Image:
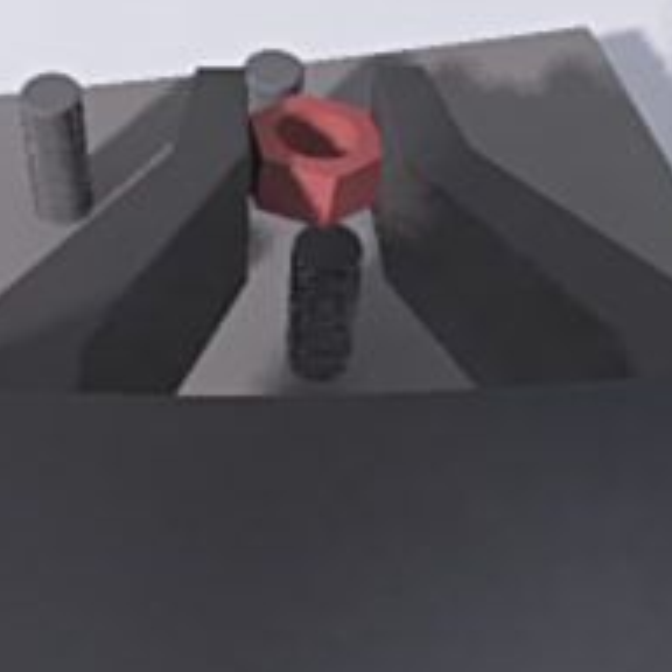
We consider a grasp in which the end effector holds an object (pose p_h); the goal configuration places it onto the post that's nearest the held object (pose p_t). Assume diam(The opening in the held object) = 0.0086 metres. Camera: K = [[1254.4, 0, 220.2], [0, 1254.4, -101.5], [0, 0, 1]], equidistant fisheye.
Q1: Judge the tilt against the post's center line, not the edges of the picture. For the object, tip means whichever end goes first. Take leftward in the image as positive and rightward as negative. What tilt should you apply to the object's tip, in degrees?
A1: -5°
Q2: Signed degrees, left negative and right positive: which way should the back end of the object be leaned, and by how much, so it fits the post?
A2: -5°
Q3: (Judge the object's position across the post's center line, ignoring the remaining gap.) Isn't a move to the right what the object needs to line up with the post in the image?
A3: Yes
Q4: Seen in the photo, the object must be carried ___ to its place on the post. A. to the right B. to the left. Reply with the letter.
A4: A
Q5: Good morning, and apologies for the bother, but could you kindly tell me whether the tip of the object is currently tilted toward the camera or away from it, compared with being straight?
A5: Toward
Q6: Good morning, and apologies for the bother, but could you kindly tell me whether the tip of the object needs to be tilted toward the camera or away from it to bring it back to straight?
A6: Away
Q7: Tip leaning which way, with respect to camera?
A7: Toward the camera.
